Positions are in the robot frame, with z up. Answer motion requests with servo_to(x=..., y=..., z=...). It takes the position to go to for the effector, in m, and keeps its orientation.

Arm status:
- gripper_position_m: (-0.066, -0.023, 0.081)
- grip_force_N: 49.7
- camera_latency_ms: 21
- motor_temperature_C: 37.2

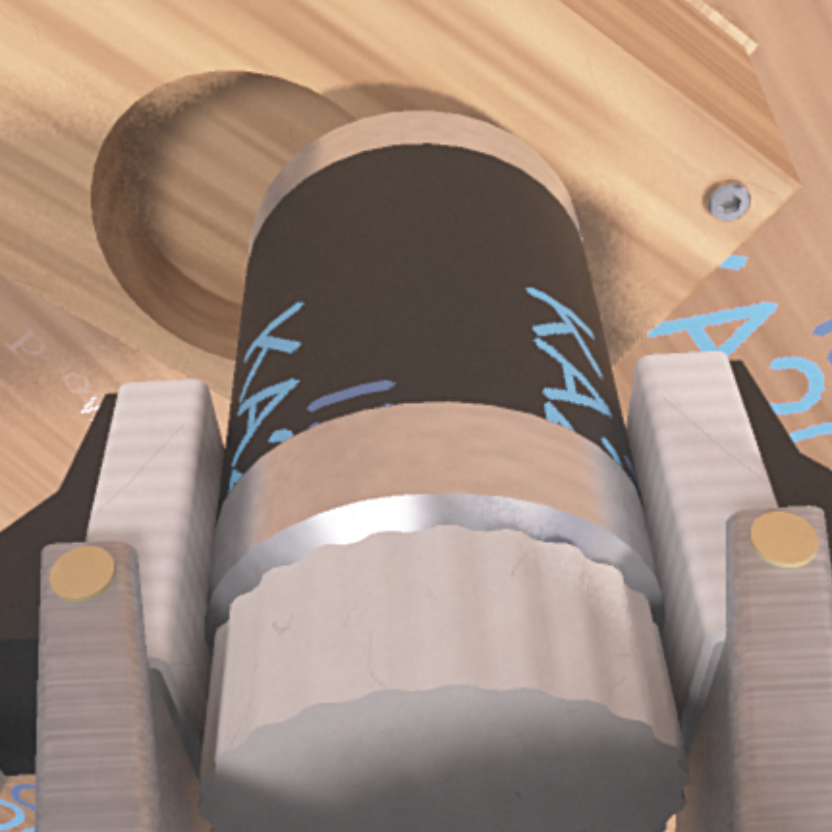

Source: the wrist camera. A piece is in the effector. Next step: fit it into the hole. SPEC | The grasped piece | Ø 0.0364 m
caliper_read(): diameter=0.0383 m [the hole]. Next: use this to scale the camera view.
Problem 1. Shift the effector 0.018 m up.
servo_to(x=-0.066, y=-0.023, z=0.099)
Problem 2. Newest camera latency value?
21 ms
